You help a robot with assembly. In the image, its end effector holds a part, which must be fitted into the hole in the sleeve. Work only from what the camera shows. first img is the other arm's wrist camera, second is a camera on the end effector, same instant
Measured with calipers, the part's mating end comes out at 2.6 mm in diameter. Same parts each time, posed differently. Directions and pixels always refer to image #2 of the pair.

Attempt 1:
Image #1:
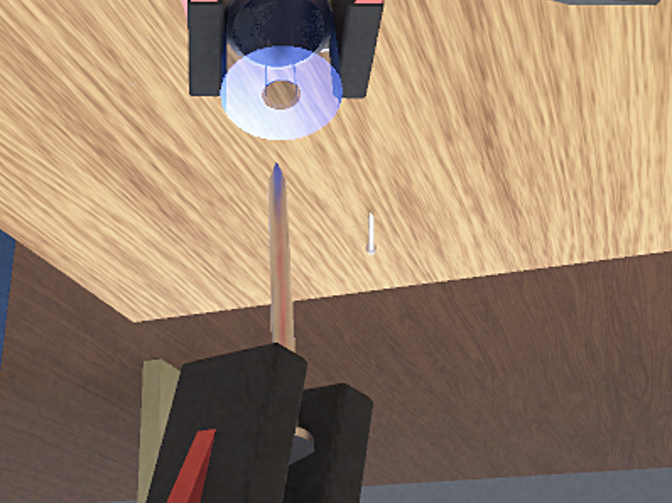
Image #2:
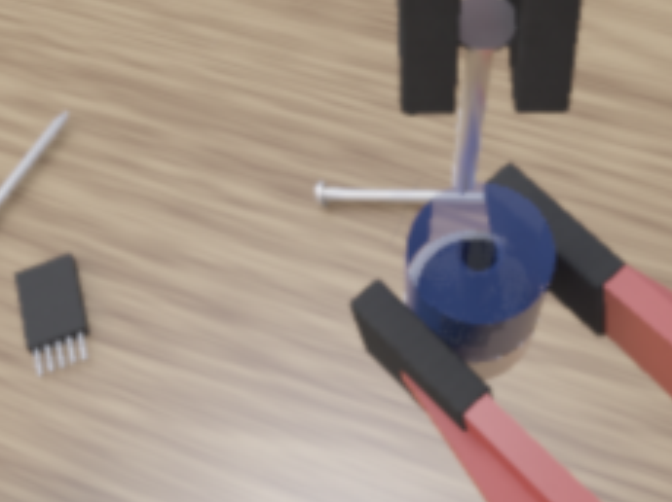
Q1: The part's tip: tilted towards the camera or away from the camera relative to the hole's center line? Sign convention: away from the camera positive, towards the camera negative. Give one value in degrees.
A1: -0.1
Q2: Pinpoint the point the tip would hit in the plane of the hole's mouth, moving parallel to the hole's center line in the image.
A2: [458, 222]
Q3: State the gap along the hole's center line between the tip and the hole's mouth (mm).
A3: 9.7 mm

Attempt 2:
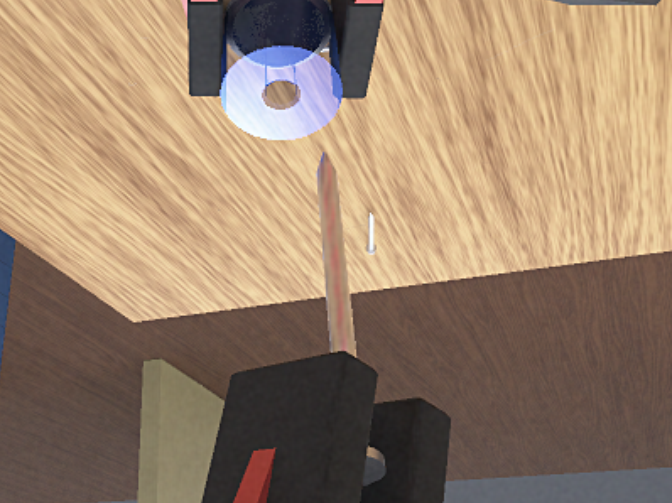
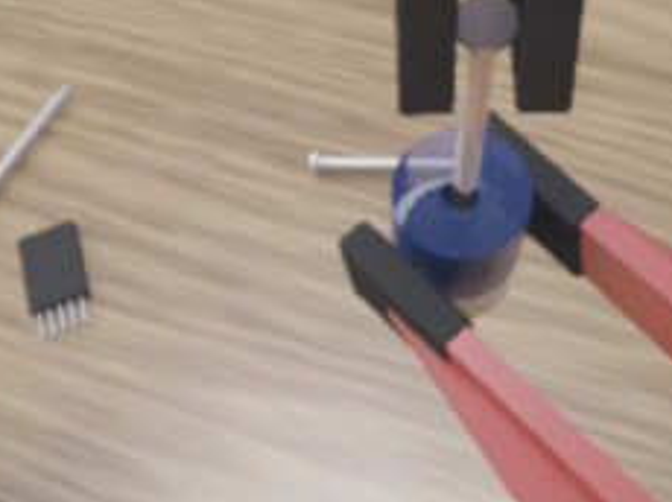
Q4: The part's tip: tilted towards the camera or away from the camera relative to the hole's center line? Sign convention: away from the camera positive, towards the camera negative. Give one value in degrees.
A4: 0.0
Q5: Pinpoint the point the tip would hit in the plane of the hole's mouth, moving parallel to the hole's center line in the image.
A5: [458, 241]
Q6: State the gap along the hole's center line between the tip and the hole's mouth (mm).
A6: 16.9 mm
